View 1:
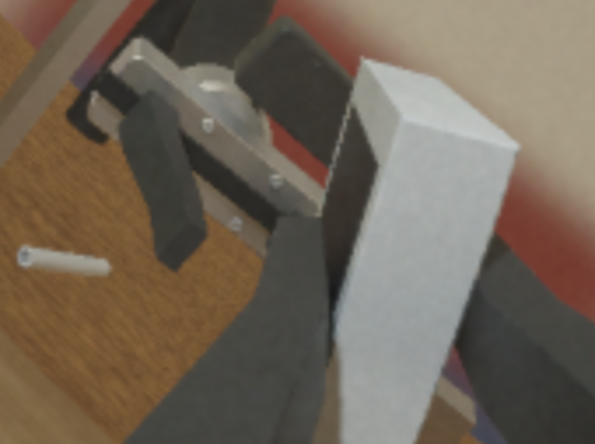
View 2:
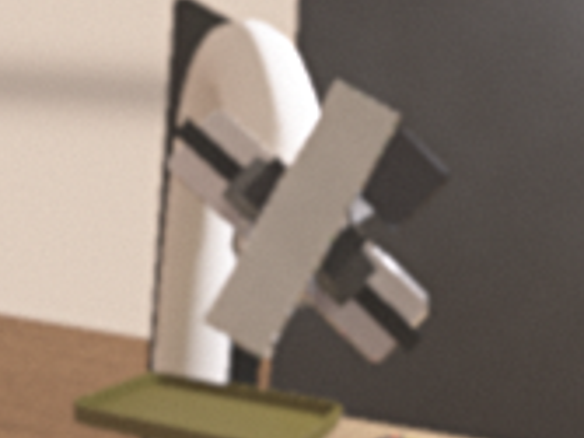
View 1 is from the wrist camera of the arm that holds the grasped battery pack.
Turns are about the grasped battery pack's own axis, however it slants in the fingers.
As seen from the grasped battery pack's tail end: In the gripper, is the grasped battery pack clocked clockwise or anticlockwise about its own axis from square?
clockwise
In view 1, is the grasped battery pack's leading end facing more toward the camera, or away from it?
away
